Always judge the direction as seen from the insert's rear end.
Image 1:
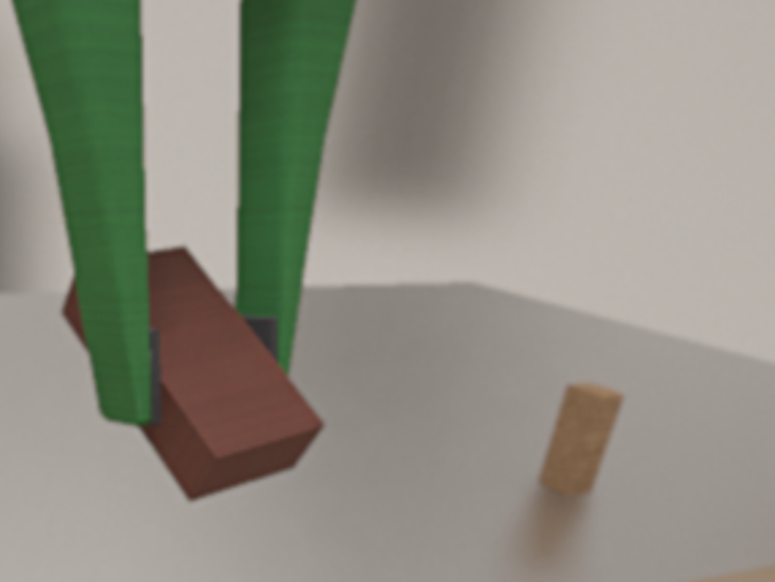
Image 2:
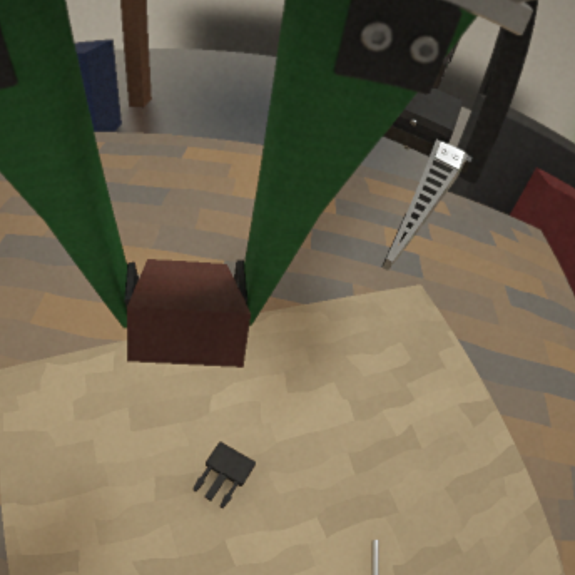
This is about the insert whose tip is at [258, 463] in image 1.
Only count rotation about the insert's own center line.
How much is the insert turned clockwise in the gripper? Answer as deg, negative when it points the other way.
5
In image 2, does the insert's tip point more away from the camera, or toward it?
away
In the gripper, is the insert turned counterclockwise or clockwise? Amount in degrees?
5 deg clockwise
